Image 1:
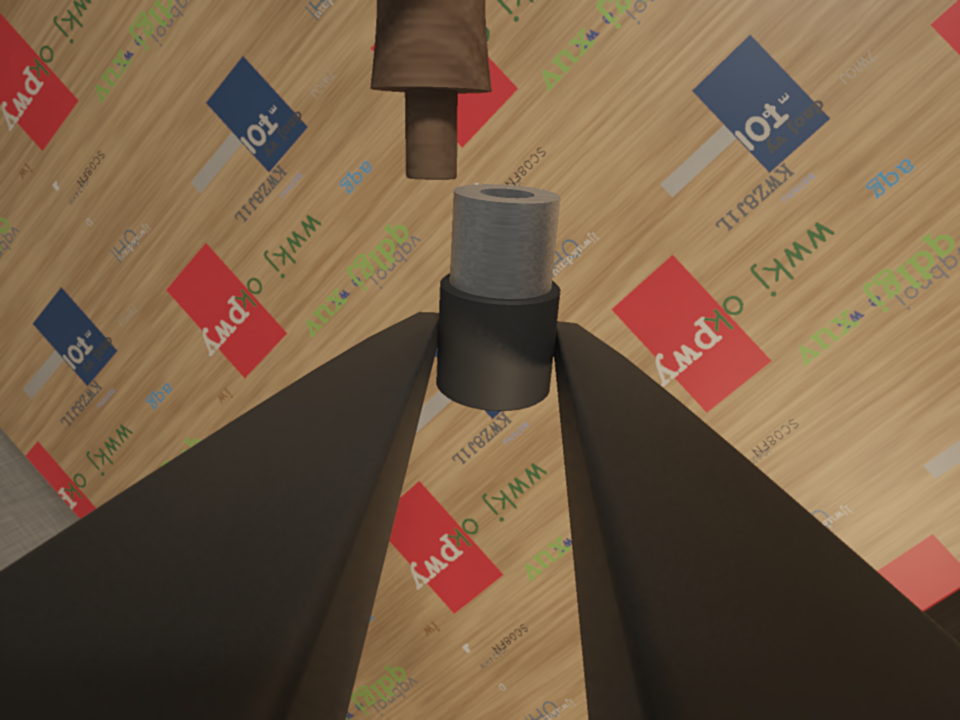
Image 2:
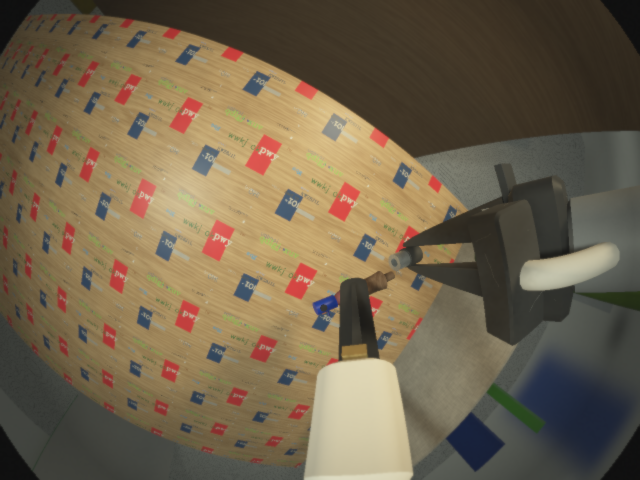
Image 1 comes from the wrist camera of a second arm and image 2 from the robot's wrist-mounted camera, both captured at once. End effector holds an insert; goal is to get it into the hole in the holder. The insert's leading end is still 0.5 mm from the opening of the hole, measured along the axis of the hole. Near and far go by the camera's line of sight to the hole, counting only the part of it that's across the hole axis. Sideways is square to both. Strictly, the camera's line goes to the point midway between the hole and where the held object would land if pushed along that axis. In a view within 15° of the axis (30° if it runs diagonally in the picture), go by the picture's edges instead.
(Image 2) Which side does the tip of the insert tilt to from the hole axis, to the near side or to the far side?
near side
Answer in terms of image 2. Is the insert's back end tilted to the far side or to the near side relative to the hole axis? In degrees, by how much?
far side, 5°
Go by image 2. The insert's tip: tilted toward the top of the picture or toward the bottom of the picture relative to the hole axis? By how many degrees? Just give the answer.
up, 1°
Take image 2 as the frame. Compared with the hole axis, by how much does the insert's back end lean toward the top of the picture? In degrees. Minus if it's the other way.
-1
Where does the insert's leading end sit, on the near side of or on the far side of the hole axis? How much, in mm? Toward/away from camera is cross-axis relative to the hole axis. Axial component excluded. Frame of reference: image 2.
far side, 9.0 mm
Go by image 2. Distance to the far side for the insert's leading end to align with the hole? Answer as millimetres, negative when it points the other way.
-9.0
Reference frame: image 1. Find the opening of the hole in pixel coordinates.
x=507, y=193
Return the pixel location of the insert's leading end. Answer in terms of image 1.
x=431, y=178
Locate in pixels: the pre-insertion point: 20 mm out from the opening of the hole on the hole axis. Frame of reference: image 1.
x=517, y=46
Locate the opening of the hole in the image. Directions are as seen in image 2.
x=394, y=262
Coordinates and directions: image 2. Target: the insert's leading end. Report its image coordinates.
x=392, y=274
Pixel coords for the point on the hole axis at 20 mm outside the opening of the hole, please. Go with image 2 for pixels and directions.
x=378, y=269
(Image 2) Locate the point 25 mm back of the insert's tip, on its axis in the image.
x=371, y=284
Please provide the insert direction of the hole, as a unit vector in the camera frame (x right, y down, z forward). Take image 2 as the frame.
[0.88, -0.24, 0.40]
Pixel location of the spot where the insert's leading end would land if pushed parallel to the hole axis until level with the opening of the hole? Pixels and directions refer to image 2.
x=392, y=274
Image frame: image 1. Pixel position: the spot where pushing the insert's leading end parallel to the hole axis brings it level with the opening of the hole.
x=431, y=181
